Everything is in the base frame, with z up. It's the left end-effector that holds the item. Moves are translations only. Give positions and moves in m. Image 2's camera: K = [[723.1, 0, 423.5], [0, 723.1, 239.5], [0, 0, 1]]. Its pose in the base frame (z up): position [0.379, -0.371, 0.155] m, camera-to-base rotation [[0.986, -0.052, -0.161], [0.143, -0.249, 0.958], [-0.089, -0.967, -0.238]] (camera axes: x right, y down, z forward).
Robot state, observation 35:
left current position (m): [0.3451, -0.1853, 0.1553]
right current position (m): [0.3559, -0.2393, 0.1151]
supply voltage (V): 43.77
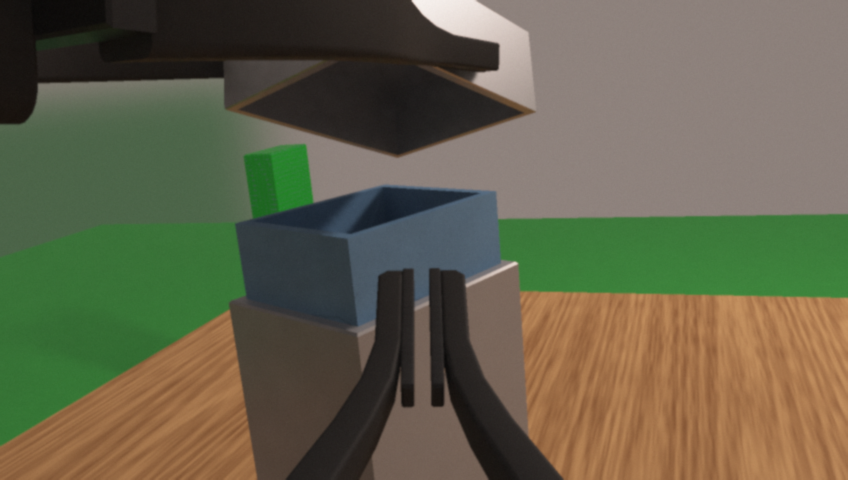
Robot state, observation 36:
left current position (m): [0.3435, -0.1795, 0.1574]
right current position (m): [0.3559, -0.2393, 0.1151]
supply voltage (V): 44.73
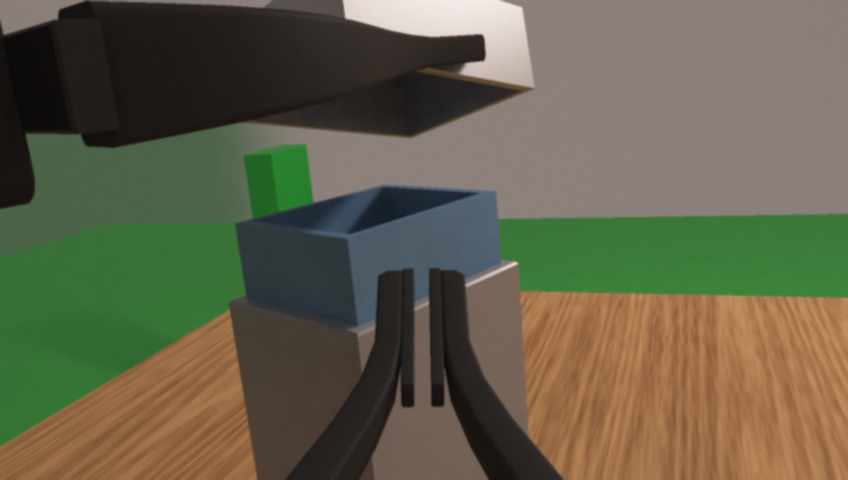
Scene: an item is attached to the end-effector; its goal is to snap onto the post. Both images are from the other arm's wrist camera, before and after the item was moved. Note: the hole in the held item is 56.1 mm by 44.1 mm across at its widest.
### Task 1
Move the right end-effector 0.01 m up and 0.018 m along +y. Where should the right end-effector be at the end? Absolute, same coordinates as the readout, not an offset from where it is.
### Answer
[0.3559, -0.2213, 0.1251]
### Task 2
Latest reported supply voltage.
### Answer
44.73 V
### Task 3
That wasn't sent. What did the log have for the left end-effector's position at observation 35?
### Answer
[0.3451, -0.1853, 0.1553]
